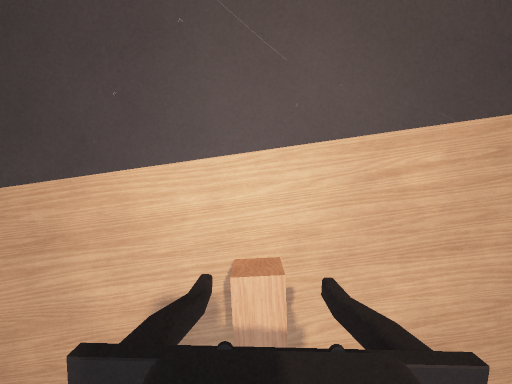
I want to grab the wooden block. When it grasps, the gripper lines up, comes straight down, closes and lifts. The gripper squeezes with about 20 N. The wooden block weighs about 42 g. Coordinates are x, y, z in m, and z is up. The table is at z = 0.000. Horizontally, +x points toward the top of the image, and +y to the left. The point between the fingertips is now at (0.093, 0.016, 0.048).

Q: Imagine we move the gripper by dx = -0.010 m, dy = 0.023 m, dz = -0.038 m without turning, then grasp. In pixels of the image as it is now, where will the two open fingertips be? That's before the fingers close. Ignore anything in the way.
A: (192, 270) and (275, 273)

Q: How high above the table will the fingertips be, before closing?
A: 0.011 m

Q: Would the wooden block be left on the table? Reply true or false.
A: true

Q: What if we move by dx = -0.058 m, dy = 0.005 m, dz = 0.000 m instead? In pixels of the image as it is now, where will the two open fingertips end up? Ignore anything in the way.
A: (206, 374) and (311, 376)

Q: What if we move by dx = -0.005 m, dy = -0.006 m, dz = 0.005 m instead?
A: (221, 298) and (334, 301)
